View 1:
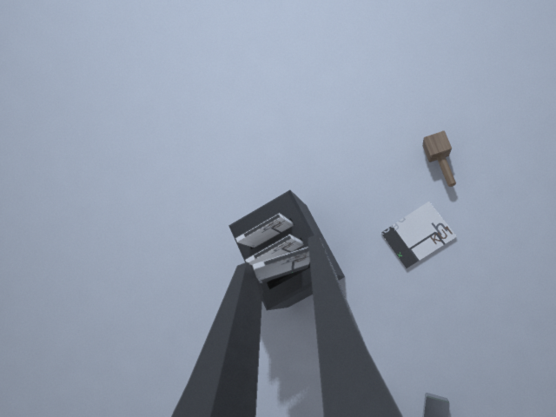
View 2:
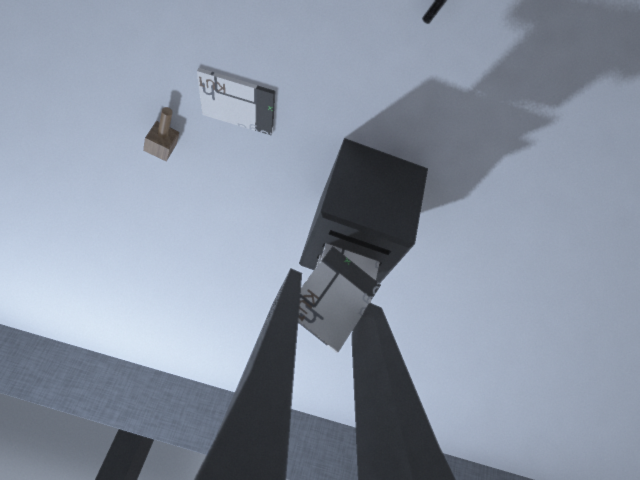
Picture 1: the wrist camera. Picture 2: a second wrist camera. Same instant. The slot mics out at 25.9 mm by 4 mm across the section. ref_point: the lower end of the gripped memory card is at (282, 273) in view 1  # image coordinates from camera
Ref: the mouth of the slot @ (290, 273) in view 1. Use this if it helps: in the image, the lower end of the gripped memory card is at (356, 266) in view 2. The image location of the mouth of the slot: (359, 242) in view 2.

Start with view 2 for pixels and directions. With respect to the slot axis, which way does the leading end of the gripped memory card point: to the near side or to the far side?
far side

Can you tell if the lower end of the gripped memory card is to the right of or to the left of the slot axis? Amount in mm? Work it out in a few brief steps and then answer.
Leading end at (356, 266), slot at (359, 242)
Gap along the axis ≈ 10.5 mm
Pushed straight in, it lands at (361, 243)
Its miss has a component of 2.1 px right
Scale that way ≈ 2.51 px/mm
Offset = 2.1 / 2.51 = 0.8 mm
So: 0.8 mm right

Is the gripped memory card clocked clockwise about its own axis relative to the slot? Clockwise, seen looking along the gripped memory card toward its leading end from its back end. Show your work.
Across its leading end, its midline runs from (331, 246) to (380, 285)
Matched to the slot, that would run from (330, 248) to (381, 284)
So it's rolled about 8° clockwise
So: yes

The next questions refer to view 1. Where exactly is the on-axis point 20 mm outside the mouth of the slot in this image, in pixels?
(278, 271)

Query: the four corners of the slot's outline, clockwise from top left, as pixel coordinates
(266, 282), (311, 257), (315, 265), (269, 289)

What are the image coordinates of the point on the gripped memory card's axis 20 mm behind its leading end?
(282, 264)

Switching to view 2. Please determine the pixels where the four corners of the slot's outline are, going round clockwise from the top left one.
(330, 229), (391, 251), (388, 255), (328, 234)

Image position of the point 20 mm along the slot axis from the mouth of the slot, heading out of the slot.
(348, 287)

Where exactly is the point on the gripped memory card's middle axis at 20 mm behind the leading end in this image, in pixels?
(328, 305)

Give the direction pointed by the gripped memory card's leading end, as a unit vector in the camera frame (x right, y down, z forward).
[0.53, -0.68, 0.51]

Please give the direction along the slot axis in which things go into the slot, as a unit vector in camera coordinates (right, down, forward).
[0.25, -0.82, 0.52]

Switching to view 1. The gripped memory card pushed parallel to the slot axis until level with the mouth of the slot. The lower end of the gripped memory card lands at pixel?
(288, 274)

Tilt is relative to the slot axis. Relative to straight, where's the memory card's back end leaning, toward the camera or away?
It's leaning toward the camera.

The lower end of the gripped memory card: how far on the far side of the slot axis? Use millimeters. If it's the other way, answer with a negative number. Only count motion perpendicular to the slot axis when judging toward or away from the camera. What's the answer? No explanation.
0.7
